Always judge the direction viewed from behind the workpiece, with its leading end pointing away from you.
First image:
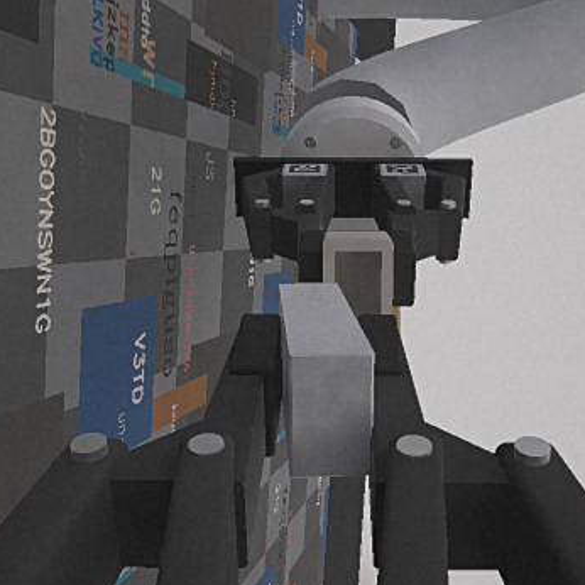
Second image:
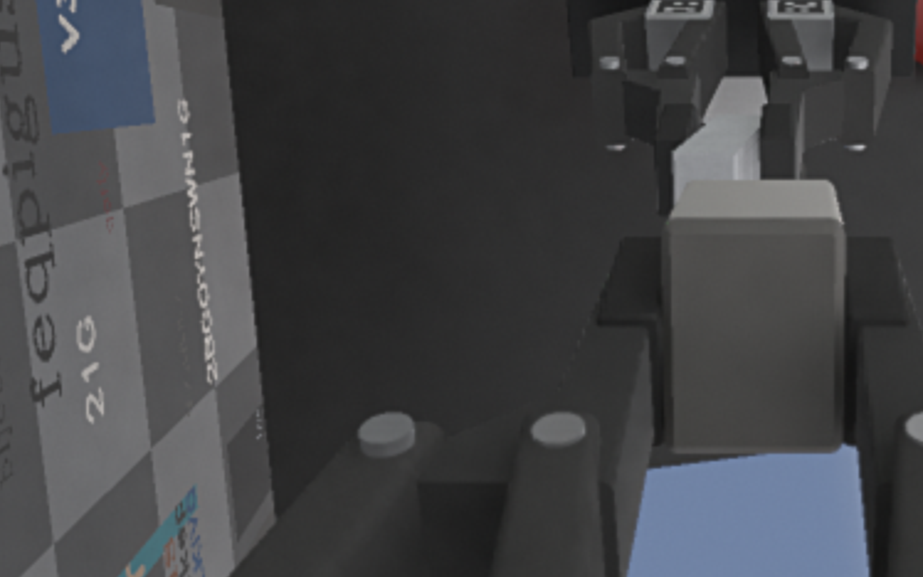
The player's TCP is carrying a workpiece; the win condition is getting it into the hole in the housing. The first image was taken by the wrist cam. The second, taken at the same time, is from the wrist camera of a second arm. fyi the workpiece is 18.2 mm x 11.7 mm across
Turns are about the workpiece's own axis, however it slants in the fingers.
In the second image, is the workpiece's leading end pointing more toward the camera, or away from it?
Toward
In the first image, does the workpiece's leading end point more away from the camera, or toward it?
Away
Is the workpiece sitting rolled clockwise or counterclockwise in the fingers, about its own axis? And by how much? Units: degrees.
0 deg
